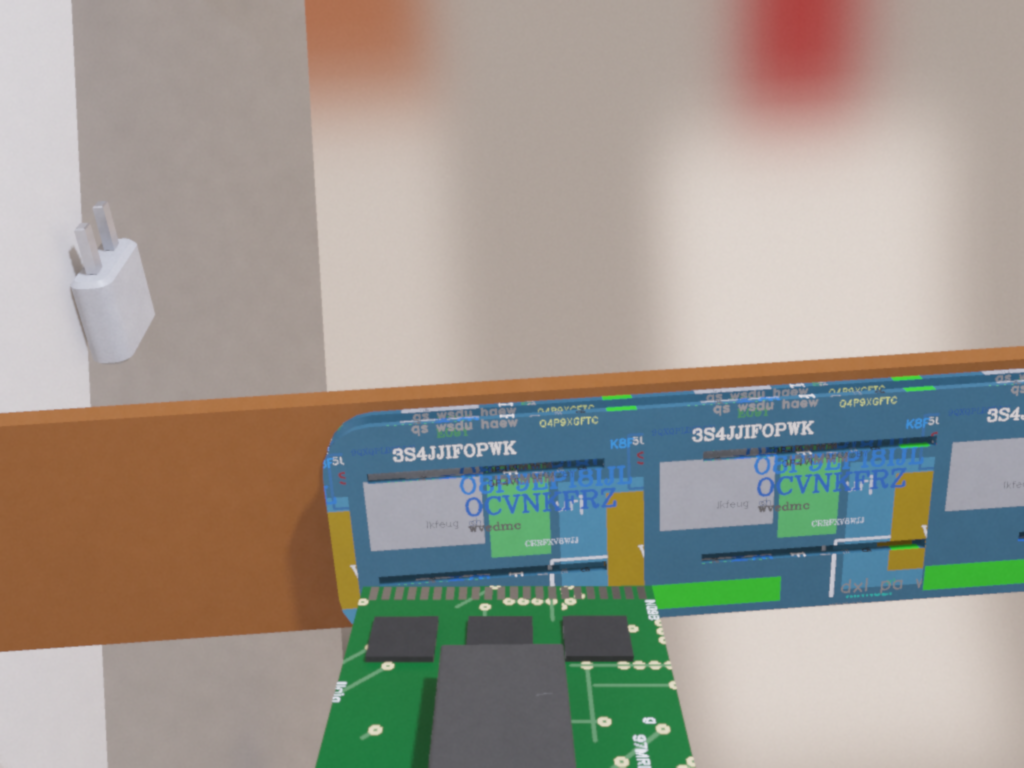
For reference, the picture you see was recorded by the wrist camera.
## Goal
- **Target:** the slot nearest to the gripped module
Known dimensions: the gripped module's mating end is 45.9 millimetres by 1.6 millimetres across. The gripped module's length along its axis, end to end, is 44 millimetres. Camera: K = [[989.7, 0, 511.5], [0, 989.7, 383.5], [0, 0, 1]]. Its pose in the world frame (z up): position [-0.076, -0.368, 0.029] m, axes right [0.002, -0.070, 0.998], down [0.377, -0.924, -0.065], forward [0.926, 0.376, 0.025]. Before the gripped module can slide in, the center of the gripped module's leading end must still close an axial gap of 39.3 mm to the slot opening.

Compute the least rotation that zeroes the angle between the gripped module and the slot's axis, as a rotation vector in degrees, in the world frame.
[-2, 2, 0]

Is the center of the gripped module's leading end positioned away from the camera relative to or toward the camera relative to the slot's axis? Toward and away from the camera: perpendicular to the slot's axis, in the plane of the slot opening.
Away

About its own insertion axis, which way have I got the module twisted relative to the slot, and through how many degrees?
Clockwise, through 3 degrees.

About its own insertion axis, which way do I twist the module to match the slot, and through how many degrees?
Counterclockwise, through 3 degrees.

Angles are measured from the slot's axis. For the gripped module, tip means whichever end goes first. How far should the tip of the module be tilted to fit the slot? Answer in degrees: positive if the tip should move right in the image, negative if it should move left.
-3°

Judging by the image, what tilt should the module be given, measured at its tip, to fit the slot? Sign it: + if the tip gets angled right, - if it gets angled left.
-3°

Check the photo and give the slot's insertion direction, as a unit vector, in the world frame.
[0.73, 0.68, 0.00]
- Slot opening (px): (486, 471)
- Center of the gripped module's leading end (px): (507, 589)
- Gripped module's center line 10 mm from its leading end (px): (506, 626)
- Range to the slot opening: 19.4 cm
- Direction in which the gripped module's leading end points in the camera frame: [0.00, -0.35, 0.94]
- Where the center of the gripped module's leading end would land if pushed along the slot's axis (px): (498, 480)
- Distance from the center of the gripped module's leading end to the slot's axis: 3.3 mm
